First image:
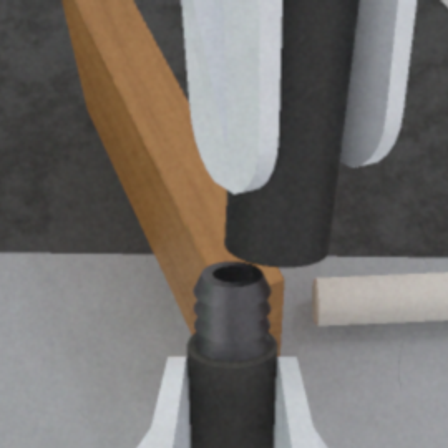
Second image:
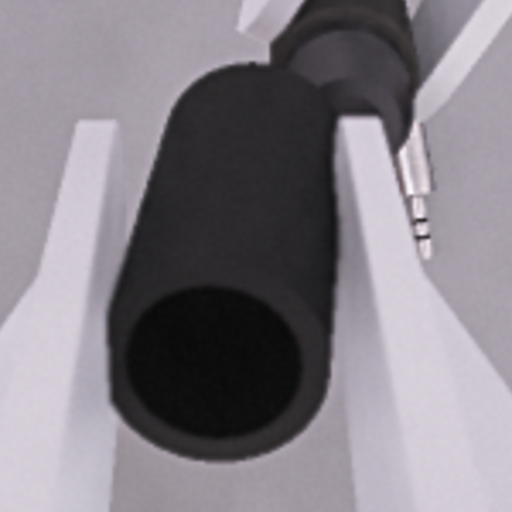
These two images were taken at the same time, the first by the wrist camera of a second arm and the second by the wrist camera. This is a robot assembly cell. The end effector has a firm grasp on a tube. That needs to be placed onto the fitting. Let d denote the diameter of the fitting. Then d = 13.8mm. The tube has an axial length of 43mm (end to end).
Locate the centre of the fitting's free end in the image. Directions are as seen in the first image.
(232, 273)

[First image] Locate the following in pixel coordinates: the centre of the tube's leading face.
(276, 248)

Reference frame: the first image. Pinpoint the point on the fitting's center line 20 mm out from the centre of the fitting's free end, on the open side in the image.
(232, 158)

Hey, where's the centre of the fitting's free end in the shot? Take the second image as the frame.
(349, 126)

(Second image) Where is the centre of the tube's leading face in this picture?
(255, 146)

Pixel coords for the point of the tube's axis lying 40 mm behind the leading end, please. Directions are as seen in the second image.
(216, 346)

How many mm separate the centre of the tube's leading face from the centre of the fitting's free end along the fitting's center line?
2.2 mm

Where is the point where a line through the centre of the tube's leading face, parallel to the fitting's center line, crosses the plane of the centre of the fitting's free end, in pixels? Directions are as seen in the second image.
(255, 138)

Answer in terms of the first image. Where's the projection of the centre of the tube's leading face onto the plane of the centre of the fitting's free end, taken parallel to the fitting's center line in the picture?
(276, 260)

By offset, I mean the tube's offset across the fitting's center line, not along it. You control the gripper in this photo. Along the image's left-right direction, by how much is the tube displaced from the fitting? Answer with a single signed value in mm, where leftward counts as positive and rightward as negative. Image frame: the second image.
+9.7 mm

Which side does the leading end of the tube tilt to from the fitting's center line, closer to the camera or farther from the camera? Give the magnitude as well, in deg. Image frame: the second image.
0°

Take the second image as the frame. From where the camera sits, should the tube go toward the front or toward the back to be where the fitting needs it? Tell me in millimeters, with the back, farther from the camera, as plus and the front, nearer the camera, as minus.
-0.9 mm

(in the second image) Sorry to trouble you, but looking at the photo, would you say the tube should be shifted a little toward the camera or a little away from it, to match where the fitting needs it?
toward

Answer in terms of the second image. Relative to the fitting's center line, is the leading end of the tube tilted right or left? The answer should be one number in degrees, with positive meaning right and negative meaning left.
4

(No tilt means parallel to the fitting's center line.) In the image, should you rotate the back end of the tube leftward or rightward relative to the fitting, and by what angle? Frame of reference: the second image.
Rightward, 4°

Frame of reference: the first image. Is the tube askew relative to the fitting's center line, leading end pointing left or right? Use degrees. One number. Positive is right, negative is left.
-3

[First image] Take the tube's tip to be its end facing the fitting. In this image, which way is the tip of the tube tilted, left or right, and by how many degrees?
Left, 3 degrees

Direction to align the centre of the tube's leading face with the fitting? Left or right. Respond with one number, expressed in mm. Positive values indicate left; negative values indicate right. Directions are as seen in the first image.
7.7
